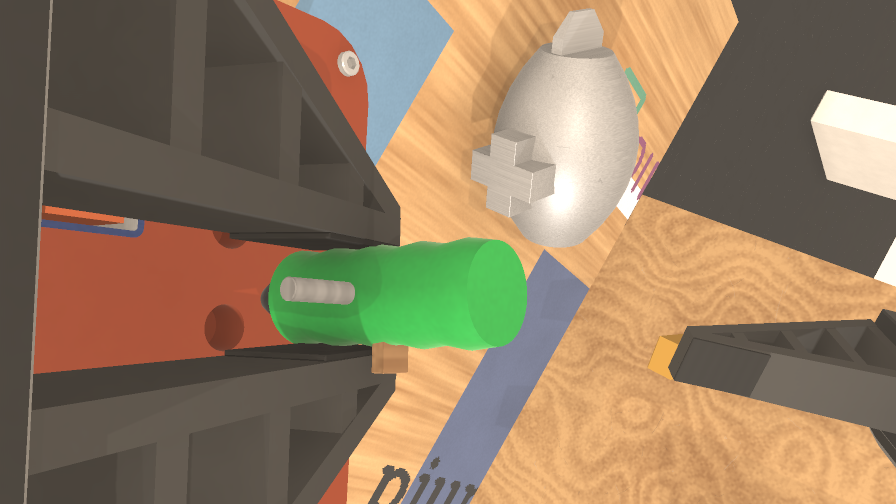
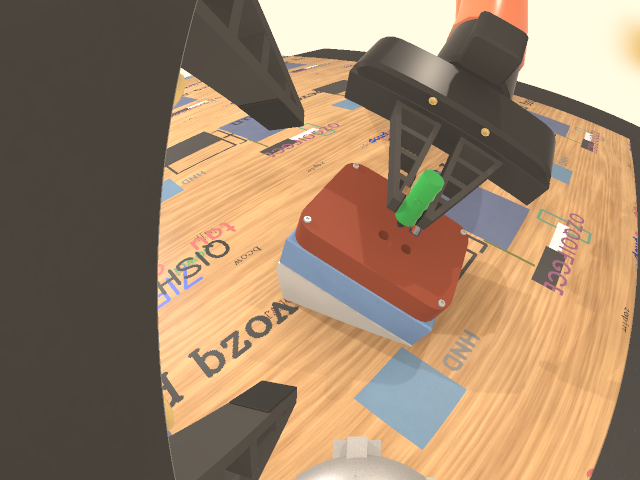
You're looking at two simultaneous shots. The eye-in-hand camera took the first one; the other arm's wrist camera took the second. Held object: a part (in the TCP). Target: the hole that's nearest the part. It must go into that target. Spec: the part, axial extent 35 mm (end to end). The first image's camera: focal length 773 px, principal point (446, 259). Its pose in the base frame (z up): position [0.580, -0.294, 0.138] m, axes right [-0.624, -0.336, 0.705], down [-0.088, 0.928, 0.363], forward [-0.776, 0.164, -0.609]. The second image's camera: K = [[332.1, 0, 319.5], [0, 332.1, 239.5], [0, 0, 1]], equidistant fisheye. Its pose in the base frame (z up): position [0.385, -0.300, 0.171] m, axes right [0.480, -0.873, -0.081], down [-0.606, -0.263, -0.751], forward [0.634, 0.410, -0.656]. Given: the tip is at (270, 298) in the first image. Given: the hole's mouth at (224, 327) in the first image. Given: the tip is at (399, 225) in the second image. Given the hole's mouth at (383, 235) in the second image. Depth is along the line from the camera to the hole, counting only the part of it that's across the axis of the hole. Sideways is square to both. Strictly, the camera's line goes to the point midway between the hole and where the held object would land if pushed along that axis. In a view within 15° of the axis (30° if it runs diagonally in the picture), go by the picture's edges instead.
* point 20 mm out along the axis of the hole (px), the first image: (322, 334)
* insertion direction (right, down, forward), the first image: [-0.78, 0.01, 0.63]
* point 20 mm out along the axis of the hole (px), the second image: (399, 210)
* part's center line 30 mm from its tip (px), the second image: (428, 185)
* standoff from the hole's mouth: 10.9 mm
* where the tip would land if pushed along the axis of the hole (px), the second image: (391, 238)
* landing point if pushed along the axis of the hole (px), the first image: (220, 297)

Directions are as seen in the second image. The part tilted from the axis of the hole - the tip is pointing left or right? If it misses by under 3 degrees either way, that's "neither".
neither

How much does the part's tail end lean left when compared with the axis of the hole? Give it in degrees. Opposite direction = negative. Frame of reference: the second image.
-2
